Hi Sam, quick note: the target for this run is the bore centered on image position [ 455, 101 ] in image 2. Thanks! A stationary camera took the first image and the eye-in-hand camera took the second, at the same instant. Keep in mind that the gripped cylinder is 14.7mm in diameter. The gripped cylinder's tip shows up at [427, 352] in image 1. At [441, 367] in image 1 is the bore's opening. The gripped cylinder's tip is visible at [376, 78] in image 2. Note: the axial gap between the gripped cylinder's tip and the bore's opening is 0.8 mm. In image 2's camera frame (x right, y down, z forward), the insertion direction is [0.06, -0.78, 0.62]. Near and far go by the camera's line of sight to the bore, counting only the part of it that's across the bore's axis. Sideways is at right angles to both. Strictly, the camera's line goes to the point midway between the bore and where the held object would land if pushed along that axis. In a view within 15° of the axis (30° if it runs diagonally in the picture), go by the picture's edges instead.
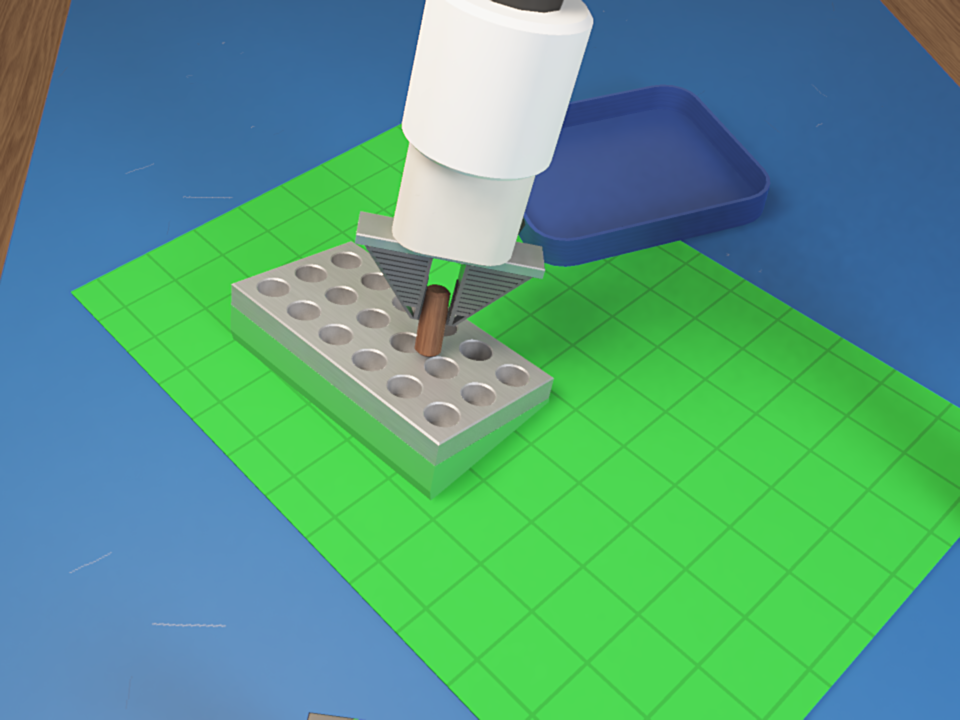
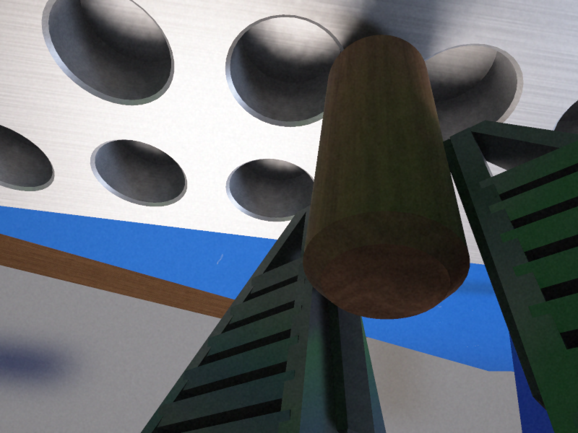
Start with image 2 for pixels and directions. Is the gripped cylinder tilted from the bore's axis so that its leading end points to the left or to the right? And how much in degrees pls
Right, 1 degree
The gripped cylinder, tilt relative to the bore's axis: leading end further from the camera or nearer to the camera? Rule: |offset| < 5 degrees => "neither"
Further
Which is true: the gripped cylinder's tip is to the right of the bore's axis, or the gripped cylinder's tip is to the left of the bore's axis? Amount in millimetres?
Left, 11 mm
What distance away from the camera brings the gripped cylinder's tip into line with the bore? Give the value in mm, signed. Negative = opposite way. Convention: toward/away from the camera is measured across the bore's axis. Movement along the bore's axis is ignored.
9
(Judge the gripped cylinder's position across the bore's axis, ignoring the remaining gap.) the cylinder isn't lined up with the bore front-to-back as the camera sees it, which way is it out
forward, toward the camera
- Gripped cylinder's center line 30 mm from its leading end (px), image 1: [435, 303]
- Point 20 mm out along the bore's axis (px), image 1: [447, 337]
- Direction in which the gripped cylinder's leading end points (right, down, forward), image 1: [-0.17, 0.86, 0.49]
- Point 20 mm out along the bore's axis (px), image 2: [484, 193]
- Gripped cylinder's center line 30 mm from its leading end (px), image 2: [381, 215]
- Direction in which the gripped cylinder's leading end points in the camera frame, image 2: [0.13, -0.71, 0.70]
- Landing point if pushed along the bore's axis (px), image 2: [376, 75]
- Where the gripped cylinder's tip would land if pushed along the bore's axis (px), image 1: [427, 353]
